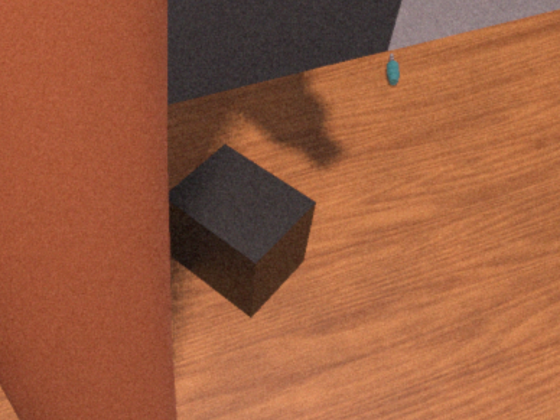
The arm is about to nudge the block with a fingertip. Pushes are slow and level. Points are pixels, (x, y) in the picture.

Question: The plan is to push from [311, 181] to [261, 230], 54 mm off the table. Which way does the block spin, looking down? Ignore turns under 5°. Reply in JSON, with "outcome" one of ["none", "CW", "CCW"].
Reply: {"outcome": "CW"}
